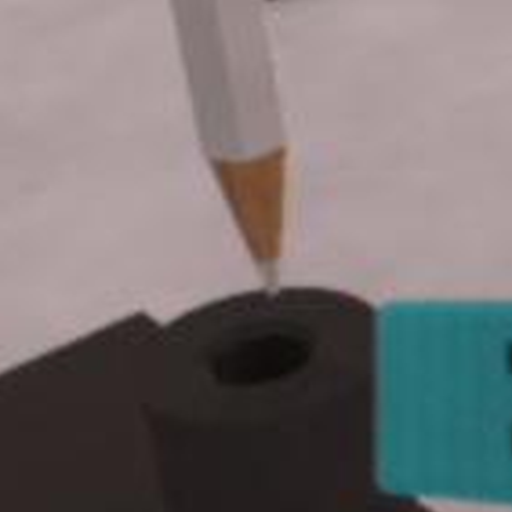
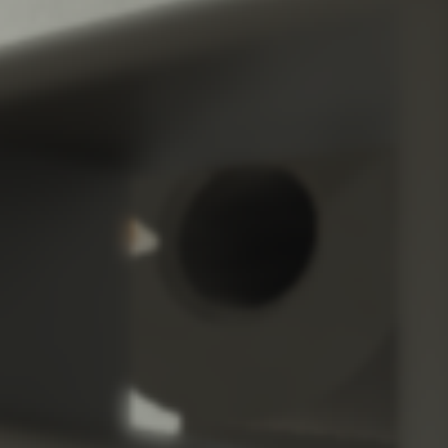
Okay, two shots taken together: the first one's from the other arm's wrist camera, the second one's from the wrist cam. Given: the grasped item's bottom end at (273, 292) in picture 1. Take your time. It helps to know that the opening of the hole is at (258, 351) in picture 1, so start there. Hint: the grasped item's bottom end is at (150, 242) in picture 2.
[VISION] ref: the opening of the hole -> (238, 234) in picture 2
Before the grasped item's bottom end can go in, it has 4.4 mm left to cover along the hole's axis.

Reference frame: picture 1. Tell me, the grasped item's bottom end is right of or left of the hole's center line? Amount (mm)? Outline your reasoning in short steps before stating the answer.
Leading end at (273, 292), hole at (258, 351)
Gap along the axis ≈ 4.4 mm
Pushed straight in, it lands at (281, 332)
Its miss has a component of 26.3 px right
Scale that way ≈ 10.27 px/mm
Offset = 26.3 / 10.27 = 2.6 mm
Answer: 2.6 mm right
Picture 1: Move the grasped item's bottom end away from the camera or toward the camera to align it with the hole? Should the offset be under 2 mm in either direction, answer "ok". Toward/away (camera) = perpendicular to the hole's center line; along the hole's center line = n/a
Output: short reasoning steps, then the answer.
Picture 1: leading end at (273, 292), hole at (258, 351)
Picture 2: leading end at (150, 242), hole at (238, 234)
Let g be the gap along the axis, d the offset away from picture 1's camera, and s the offset to the right in picture 1
s ≈ 2.6 mm
In picture 1 it looks 5.3 mm out along the axis: 0.87 g + 0.49 d = 5.3
In picture 2 it looks 1.6 mm across the axis (down is positive): 0.91 d - 0.41 s = 1.6
Solving: g = 4.4 mm, d = 2.9 mm
Answer: toward
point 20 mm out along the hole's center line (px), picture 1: (220, 167)
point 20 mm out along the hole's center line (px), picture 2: (72, 201)
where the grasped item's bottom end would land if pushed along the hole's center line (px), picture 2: (185, 248)
